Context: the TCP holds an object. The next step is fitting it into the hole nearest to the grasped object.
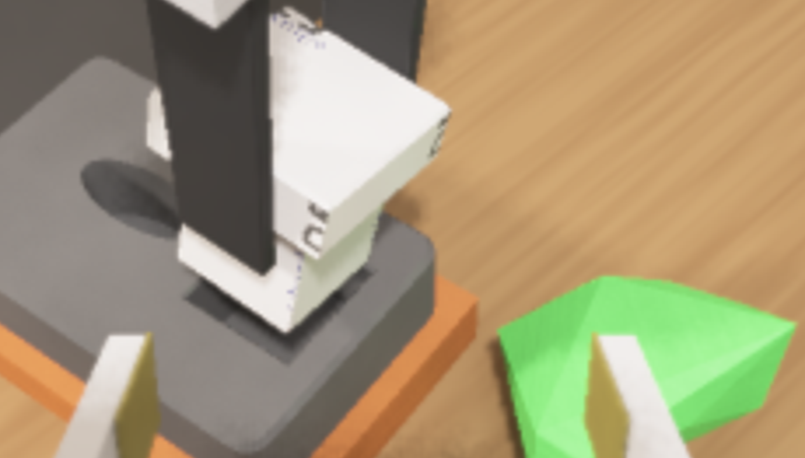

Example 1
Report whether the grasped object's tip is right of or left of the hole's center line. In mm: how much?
0.1 mm right
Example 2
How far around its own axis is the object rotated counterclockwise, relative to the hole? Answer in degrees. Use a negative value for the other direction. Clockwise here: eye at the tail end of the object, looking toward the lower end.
2
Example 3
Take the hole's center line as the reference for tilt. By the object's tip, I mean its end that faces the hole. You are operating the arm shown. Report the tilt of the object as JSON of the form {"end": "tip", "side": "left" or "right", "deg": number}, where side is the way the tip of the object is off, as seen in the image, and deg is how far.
{"end": "tip", "side": "left", "deg": 15}
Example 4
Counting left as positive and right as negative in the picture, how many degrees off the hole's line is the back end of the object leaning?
-15°
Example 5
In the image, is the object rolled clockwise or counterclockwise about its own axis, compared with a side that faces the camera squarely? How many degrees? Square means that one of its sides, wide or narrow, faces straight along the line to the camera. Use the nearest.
30° clockwise
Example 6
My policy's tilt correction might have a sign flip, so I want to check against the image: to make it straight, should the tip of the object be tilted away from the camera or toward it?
The tip should be tilted away from the camera.
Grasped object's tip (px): (274,259)
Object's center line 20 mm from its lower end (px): (286,199)
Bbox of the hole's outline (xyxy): [185, 210, 372, 361]
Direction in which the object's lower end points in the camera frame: [-0.20, 0.59, 0.78]
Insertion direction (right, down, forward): [0.04, 0.50, 0.86]
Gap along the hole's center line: 9.7 mm
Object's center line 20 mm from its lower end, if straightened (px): (264,205)
